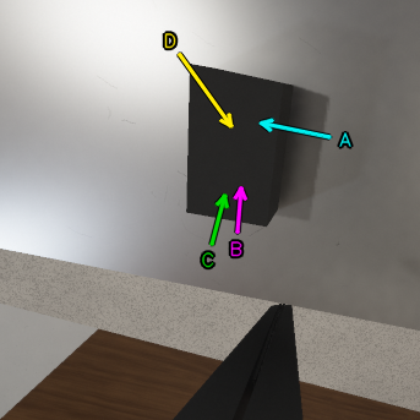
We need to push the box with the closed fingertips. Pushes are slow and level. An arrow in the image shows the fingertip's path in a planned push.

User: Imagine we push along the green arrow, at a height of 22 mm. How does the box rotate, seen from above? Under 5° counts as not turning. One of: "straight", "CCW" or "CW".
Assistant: straight
